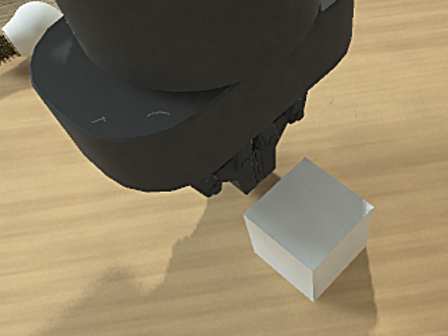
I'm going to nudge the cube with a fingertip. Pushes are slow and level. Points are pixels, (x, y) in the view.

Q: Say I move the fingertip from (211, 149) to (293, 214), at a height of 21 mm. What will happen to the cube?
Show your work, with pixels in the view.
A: In the view, it goes mostly right.
The center of mass is at (309, 231). Projected to the push's height, it's at (309, 225).
The push's line passes through the center of mass.
Pushing right, through the center of mass, slides it with almost no turn.
Answer: It slides along with almost no turn.
